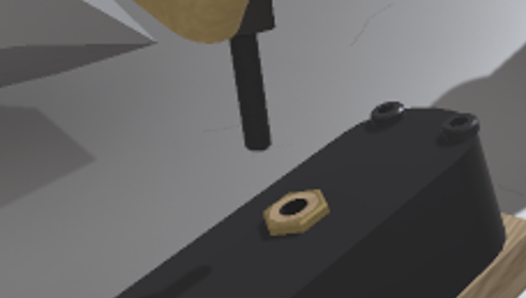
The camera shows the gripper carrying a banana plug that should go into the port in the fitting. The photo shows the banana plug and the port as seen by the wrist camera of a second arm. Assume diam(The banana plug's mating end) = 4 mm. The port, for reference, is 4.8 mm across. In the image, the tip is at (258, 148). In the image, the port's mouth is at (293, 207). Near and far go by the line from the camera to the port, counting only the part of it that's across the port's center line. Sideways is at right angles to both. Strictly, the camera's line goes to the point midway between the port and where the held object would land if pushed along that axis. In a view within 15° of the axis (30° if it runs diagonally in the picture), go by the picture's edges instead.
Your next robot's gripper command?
Tilt the banana plug's back end 15° to the left and 6° nearer to the camera, pivoting on its tip. Shift the banana plug 1 mm to the right and 2 mm nearer to the camera. Then push it straight in.
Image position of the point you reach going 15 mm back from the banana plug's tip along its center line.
(244, 49)
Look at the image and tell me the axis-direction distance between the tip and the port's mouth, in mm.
10 mm
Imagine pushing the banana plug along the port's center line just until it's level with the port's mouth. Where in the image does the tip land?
(283, 204)
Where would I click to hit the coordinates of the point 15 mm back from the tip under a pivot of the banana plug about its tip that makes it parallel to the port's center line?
(219, 58)
